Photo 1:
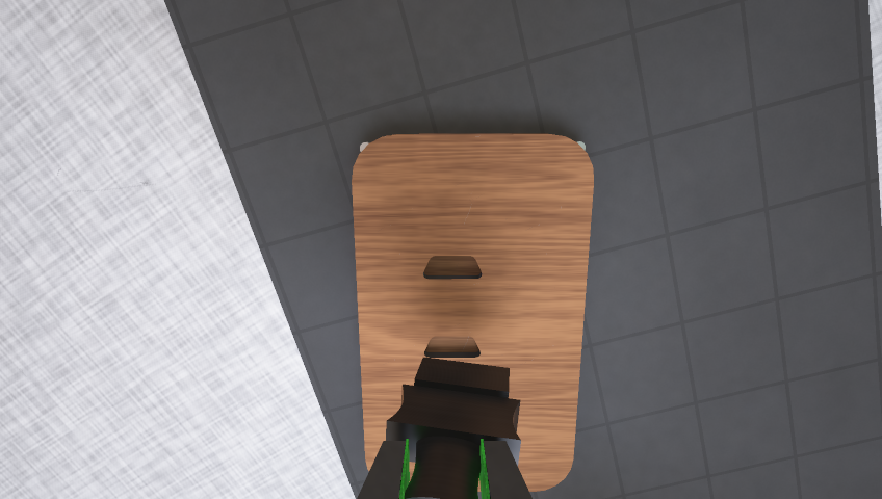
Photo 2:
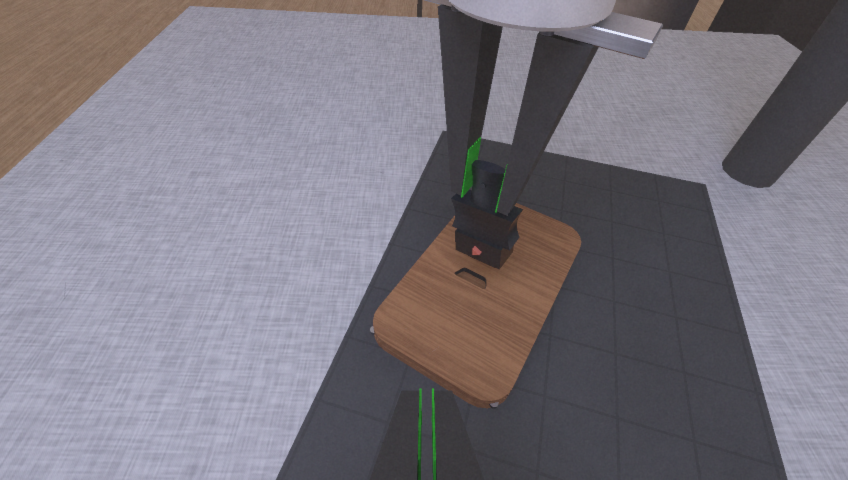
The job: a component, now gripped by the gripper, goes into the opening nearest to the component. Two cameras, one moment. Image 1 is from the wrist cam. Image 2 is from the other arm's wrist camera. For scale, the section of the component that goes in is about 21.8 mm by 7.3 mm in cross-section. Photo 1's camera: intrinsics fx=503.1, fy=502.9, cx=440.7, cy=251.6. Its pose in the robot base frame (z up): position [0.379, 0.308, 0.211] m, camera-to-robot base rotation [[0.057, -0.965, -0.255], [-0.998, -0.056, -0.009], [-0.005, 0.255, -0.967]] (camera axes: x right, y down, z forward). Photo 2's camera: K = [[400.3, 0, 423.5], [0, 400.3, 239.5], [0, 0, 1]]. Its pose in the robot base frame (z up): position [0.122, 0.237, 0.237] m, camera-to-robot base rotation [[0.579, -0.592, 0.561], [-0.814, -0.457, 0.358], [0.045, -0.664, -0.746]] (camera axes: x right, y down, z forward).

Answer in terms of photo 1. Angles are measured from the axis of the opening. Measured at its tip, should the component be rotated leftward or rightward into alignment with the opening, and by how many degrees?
Leftward, 8°
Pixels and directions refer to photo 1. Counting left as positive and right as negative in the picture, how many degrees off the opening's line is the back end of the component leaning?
8°
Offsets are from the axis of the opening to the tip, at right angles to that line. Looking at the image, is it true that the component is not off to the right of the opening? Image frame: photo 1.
No
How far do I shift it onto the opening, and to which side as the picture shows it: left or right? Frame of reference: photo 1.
4.8 mm to the left
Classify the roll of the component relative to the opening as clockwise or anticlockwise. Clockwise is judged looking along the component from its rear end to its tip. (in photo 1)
Clockwise
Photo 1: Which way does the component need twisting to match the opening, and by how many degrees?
Counterclockwise, 4°
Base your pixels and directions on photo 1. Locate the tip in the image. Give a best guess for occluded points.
(465, 374)
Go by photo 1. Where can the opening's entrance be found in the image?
(452, 346)
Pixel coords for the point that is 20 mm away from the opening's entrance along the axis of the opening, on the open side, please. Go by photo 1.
(453, 369)
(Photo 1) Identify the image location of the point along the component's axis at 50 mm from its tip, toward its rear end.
(449, 457)
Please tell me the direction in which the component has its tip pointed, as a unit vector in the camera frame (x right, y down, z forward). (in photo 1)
[0.14, -0.25, 0.96]
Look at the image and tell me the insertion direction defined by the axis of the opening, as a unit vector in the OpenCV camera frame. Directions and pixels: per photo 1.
[0.01, -0.26, 0.97]
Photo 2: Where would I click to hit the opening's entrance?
(472, 277)
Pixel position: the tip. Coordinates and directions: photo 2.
(483, 258)
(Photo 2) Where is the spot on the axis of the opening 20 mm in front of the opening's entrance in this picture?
(476, 259)
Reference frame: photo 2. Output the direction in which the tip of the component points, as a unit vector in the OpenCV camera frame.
[0.07, 0.72, 0.69]
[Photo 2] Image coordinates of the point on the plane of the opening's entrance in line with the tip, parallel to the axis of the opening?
(478, 280)
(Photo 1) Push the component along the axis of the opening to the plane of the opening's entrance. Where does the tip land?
(463, 347)
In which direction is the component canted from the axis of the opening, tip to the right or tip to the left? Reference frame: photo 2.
Right
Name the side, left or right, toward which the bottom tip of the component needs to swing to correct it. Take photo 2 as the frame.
left
